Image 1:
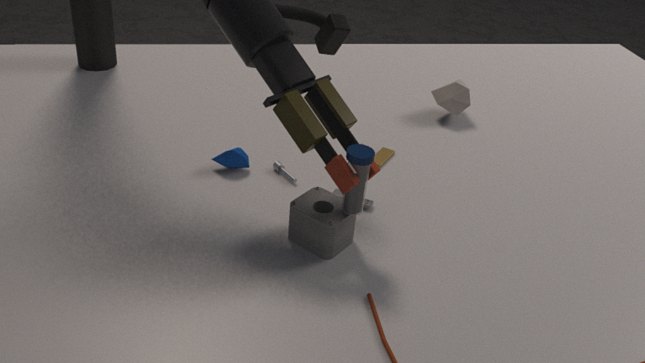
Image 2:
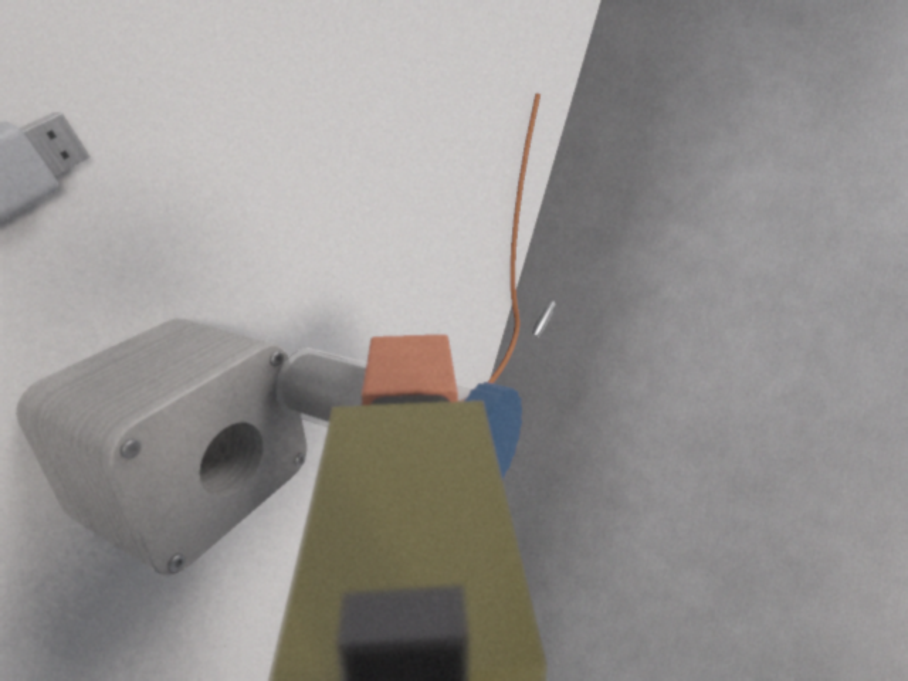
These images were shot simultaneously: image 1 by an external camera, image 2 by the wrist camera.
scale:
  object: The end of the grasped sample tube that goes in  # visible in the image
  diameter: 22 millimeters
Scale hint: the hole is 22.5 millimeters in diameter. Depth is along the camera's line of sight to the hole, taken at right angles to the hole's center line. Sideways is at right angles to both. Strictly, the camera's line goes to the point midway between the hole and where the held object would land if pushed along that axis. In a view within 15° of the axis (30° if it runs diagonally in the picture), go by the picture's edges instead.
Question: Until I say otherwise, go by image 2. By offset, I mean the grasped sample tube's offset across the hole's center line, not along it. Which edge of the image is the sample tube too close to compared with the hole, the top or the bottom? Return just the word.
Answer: top
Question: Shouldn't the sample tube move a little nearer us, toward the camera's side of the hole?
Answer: Yes
